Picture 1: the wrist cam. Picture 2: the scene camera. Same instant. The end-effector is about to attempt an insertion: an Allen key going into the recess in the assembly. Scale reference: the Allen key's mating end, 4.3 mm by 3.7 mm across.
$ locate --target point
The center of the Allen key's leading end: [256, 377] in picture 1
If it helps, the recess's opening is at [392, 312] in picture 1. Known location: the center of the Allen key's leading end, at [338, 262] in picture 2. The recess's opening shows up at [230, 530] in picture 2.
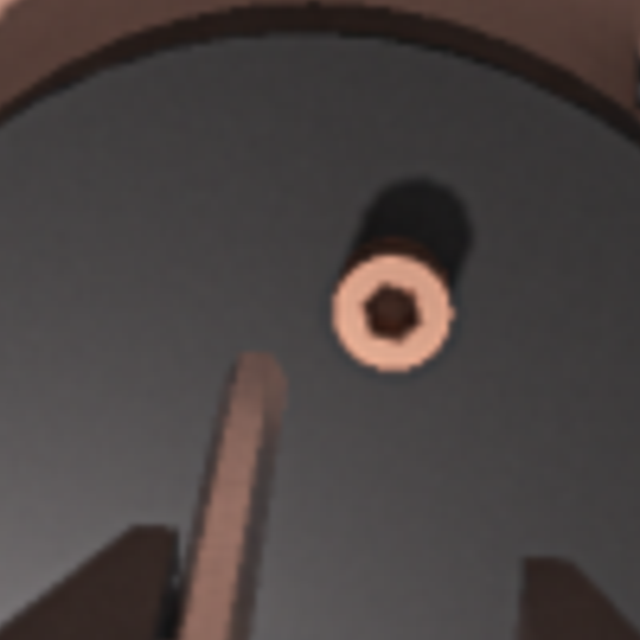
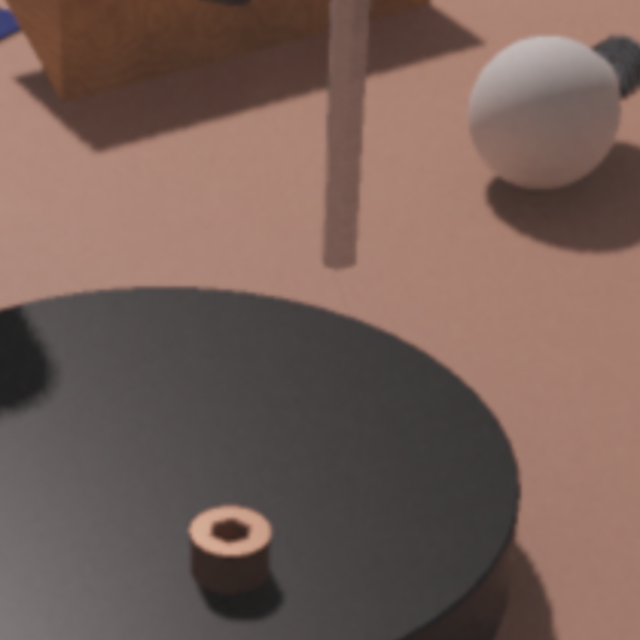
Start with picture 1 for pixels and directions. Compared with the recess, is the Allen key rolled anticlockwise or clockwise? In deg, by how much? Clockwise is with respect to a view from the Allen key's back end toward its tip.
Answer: Hard to tell from this view: probably between 5 degrees anticlockwise and 34 degrees anticlockwise. A closer look or another angle would help.

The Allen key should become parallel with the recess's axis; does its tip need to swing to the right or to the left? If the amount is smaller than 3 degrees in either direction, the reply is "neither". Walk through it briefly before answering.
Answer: Tip at [256, 377]
30 mm back along its center line: [222, 559]
If it were straight, that would be at [220, 555]
The difference has a component of 2.6 px to the right
At about 17.9 px/mm, that's 2.6 / 17.9 = 0.1 mm
Its back end leans asin(0.1 / 30) = 0° that way
So: neither

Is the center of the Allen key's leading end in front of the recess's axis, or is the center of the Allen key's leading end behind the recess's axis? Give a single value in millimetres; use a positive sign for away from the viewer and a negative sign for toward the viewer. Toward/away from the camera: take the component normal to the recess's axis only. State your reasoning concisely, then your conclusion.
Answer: Picture 1: tip at [256, 377], recess at [392, 312]
Picture 2: tip at [338, 262], recess at [230, 530]
Let g be the gap along the axis, d the offset away from picture 1's camera, and s the offset to the right in picture 1
s ≈ -9.9 mm
In picture 1 it looks 4.6 mm out along the axis: 0.3 g + 0.95 d + 0.08 s = 4.6
In picture 2 it looks 31.0 mm out along the axis: 0.81 g + 0.49 d - 0.33 s = 31.0
Solving: g = 38.1 mm, d = -6.3 mm
So: -6.3
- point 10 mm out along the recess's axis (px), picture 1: [391, 349]
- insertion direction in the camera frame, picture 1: [0.06, -0.12, 0.99]
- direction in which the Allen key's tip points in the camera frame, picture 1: [0.06, -0.13, 0.99]
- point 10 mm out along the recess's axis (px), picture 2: [232, 465]
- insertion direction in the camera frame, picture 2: [0.02, 0.79, 0.61]
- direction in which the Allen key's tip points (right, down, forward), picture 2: [0.03, 0.79, 0.61]
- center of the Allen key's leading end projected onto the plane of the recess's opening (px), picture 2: [323, 530]
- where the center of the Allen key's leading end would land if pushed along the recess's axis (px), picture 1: [285, 232]

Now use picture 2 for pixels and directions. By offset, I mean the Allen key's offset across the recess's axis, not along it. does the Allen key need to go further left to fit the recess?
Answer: yes

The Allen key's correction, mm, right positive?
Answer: -11.6 mm
